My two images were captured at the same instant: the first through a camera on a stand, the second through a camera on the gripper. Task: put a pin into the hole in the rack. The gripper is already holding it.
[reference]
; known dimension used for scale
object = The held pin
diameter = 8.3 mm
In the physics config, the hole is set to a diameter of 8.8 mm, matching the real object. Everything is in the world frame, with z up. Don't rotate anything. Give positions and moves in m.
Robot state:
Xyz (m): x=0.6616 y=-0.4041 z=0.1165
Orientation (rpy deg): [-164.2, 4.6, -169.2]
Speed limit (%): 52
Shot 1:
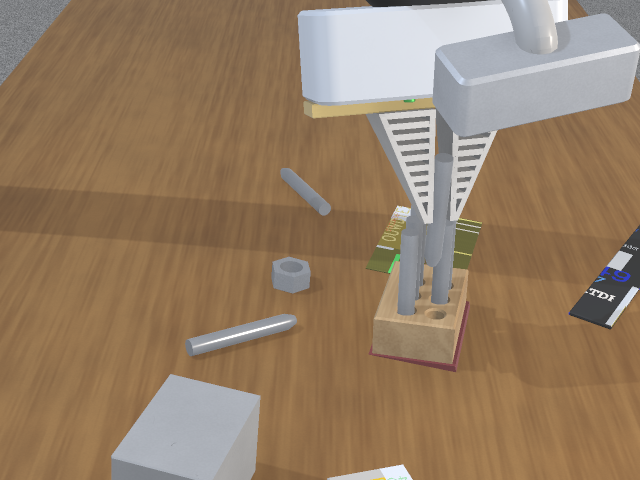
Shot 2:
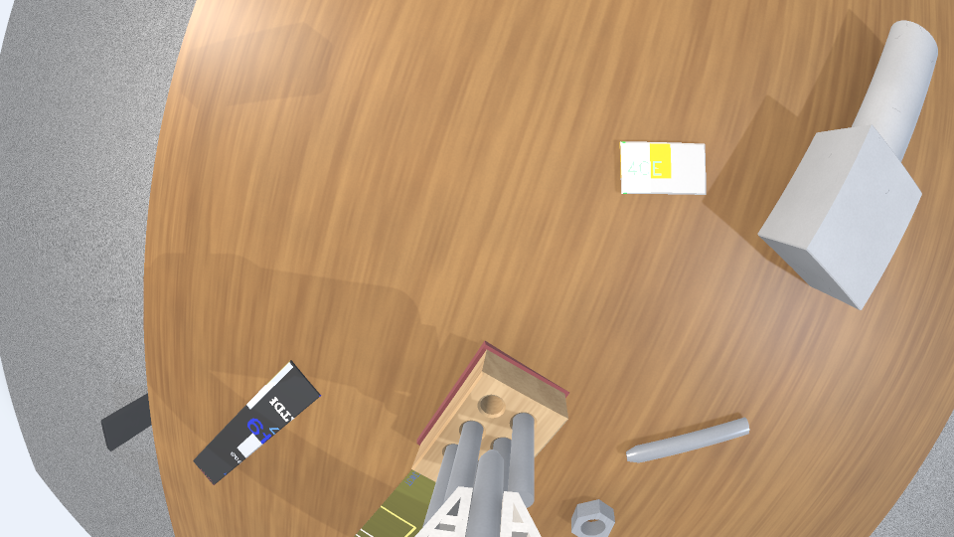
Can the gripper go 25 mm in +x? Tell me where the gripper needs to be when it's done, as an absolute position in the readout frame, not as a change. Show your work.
Now at x=0.6616 y=-0.4041 z=0.1165
Move by x=0.0250 y=0.0000 z=0.0000
x: 0.6616 + 0.0250 = 0.6866
y: -0.4041 + 0.0000 = -0.4041
z: 0.1165 + 0.0000 = 0.1165
Answer: x=0.6866 y=-0.4041 z=0.1165
